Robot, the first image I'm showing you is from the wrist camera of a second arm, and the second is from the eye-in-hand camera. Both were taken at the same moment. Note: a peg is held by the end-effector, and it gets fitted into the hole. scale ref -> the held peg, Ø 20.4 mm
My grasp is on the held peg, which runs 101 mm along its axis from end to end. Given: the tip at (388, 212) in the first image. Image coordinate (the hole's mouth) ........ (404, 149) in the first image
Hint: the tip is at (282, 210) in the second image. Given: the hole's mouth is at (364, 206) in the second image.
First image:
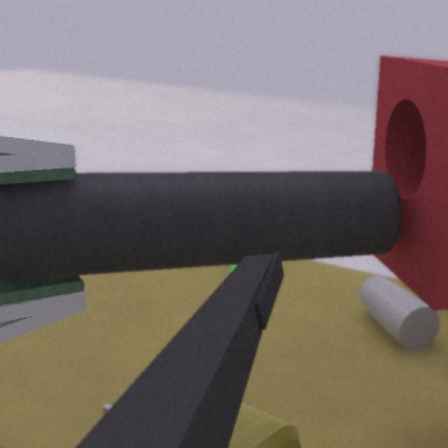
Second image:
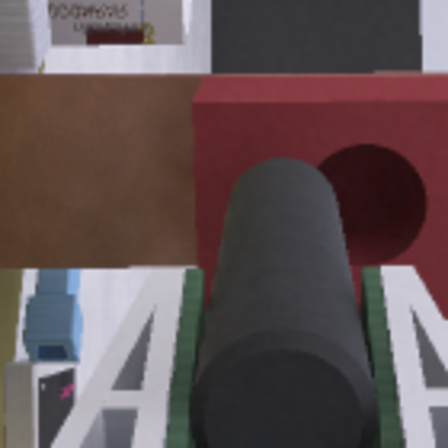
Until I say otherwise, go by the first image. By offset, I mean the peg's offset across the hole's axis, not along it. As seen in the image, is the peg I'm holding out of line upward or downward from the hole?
downward
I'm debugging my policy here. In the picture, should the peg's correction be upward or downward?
Upward
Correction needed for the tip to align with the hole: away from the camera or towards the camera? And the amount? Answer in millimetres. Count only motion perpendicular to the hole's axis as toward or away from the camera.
towards, 3.8 mm
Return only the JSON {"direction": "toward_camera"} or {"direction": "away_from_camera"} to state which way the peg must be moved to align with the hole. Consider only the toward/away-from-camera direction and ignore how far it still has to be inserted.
{"direction": "toward_camera"}
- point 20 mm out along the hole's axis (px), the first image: (323, 148)
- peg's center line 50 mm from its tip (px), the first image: (169, 220)
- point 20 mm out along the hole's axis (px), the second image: (372, 232)
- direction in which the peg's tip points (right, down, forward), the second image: [-0.01, -0.34, 0.94]
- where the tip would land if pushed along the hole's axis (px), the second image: (282, 206)
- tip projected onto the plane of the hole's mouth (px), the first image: (398, 211)
